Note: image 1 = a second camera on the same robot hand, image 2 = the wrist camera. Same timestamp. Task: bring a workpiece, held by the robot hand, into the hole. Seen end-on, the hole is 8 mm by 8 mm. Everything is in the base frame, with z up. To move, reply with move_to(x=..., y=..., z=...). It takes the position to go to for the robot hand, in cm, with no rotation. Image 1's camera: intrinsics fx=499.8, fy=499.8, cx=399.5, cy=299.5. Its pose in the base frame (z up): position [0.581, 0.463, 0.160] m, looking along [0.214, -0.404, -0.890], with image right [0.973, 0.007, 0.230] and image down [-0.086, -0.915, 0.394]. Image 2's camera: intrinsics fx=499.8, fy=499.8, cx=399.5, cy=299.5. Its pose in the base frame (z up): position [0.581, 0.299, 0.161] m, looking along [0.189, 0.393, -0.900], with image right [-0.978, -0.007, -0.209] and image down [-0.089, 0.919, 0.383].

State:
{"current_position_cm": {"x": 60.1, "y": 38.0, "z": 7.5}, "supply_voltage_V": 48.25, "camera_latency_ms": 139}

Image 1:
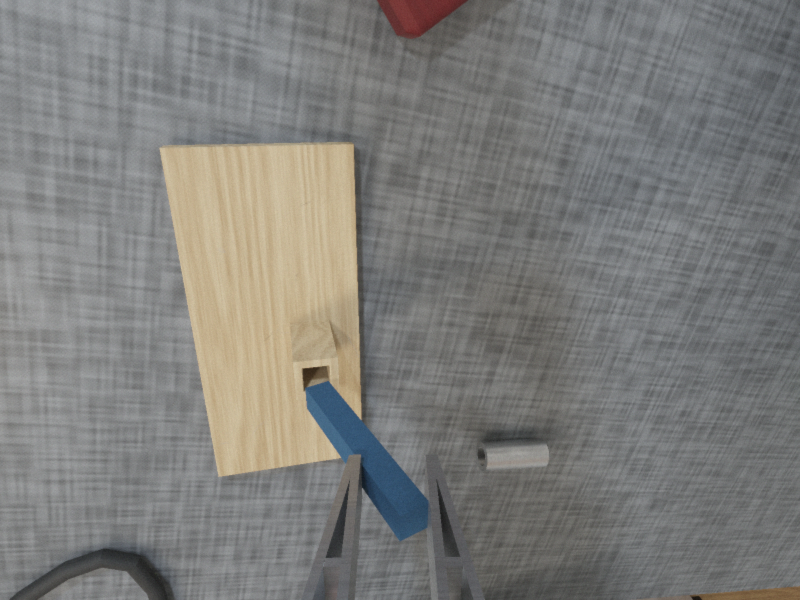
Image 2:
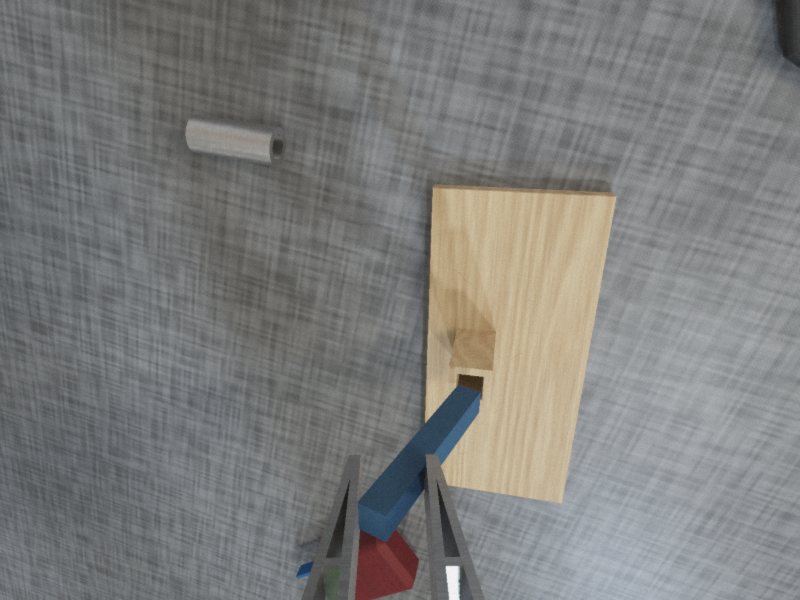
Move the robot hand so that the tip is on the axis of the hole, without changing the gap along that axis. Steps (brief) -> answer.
Now at {"x": 60.1, "y": 38.0, "z": 7.5}
Move by {"x": 0.0, "y": 0.1, "z": 0.0}
x: 60.1 + 0.0 = 60.1
y: 38.0 + 0.1 = 38.1
z: 7.5 + 0.0 = 7.5
Answer: move_to(x=60.1, y=38.1, z=7.5)
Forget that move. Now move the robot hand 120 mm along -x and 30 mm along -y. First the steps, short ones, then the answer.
Now at {"x": 60.1, "y": 38.0, "z": 7.5}
Move by {"x": -12.0, "y": -3.0, "z": 0.0}
x: 60.1 - 12.0 = 48.1
y: 38.0 - 3.0 = 35.0
z: 7.5 + 0.0 = 7.5
Answer: move_to(x=48.1, y=35.0, z=7.5)
